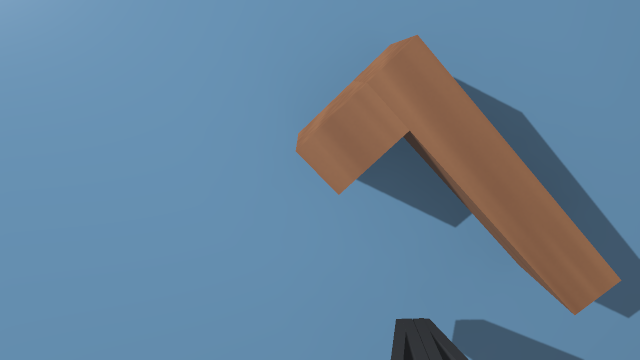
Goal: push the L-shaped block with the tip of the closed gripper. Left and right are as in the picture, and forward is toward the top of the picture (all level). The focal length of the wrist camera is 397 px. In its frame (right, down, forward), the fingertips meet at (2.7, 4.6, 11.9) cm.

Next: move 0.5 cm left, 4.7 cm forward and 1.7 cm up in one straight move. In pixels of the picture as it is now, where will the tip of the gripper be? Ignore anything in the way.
(420, 203)

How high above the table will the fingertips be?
3.5 cm

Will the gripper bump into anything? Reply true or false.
false
